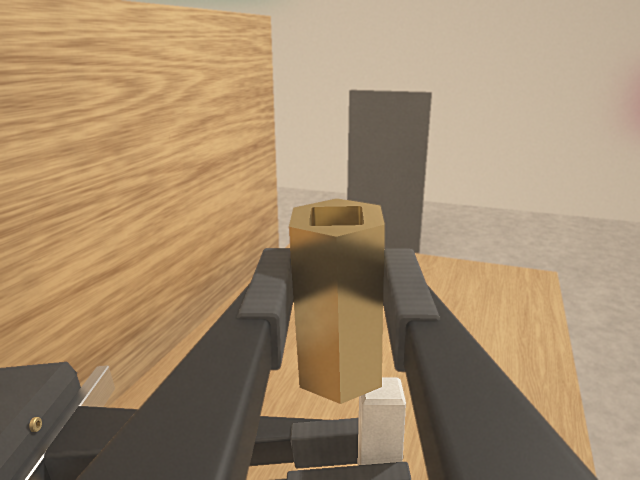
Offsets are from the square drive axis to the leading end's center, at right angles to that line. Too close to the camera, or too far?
Too close.
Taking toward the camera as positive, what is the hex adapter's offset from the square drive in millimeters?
4.3 mm
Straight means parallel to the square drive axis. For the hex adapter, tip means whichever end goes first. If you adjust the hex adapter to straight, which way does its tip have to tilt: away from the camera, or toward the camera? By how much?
Toward the camera, 5 degrees
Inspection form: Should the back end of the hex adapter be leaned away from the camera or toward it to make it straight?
The back end should be leaned 5° away from the camera.
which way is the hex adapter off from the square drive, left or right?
left
